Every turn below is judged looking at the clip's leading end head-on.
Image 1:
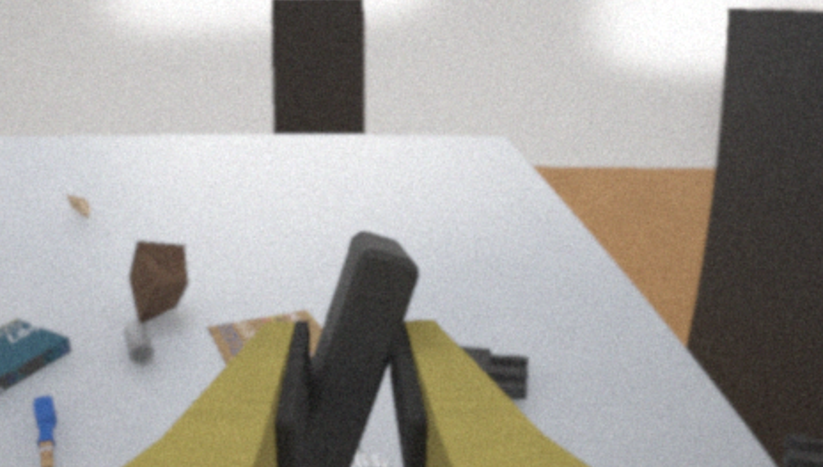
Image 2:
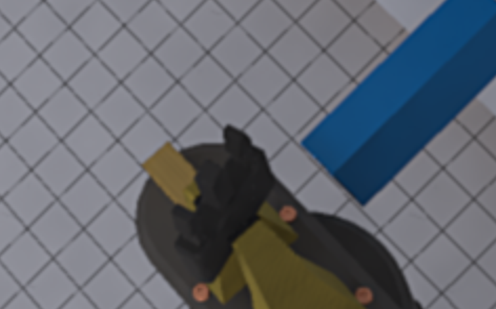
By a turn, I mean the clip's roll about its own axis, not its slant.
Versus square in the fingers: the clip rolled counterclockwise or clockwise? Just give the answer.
counterclockwise
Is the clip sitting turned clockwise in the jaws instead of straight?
no
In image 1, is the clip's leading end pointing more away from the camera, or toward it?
away
